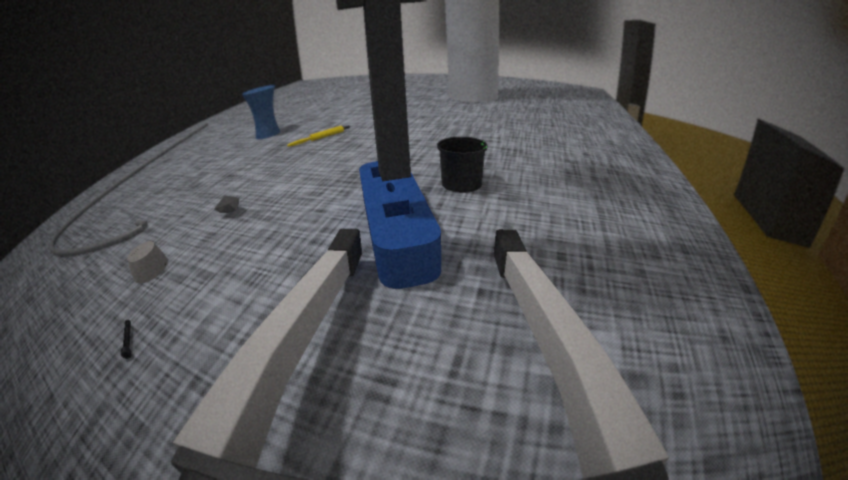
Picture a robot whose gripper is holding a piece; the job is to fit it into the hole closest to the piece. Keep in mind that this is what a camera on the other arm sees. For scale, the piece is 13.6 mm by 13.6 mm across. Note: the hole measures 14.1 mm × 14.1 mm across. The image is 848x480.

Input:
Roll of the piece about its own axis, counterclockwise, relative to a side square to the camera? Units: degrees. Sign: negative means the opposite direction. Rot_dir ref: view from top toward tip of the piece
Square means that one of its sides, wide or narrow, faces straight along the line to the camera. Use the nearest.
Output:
7
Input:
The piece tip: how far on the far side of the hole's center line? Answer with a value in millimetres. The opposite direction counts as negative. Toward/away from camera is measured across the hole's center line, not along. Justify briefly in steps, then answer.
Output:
Tip at (394, 173), hole at (397, 208)
Gap along the axis ≈ 19.0 mm
Pushed straight in, it lands at (397, 207)
Its miss has a component of 0.1 px away from the camera
Scale that way ≈ 0.99 px/mm
Offset = 0.1 / 0.99 = 0.1 mm
So: 0.1
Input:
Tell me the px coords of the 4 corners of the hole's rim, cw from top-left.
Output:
(382, 203), (408, 199), (414, 212), (386, 217)
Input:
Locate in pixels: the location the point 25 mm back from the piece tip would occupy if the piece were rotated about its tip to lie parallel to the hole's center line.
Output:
(390, 123)
